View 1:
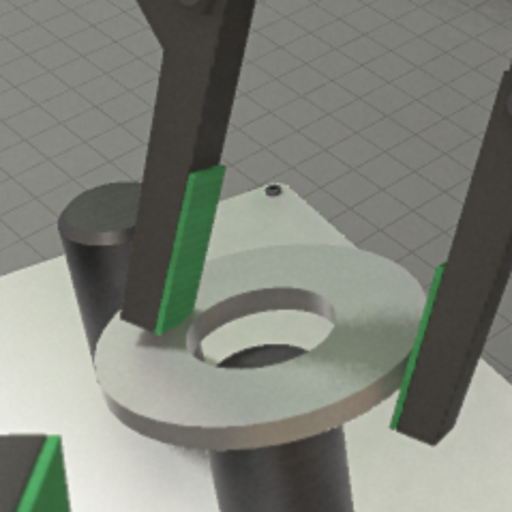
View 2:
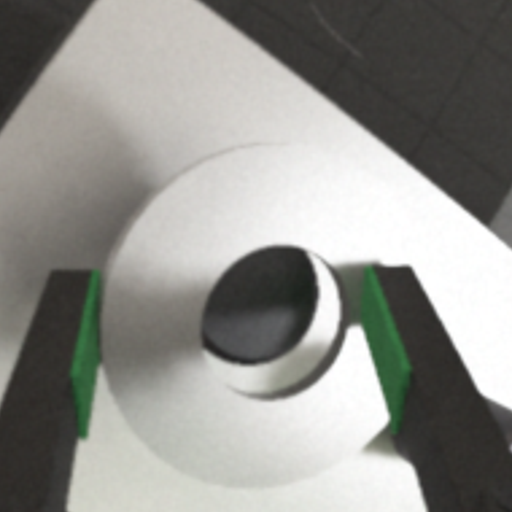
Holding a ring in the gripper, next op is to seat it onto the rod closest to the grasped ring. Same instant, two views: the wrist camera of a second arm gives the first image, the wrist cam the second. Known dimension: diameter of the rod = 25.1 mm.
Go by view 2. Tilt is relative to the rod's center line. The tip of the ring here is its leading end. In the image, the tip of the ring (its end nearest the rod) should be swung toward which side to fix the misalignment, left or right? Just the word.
right

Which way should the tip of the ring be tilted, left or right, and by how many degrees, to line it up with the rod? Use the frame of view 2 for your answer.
Right, 4.4 degrees

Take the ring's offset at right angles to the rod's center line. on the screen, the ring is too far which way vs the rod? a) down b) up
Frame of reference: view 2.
a
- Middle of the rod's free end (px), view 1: (265, 379)
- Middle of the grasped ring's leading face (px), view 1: (265, 349)
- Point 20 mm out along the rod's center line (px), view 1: (250, 283)
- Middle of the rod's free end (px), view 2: (256, 298)
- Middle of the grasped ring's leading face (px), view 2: (267, 317)
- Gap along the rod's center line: 4.5 mm
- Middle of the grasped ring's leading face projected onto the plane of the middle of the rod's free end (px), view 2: (259, 312)
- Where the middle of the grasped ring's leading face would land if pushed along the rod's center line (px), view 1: (269, 370)
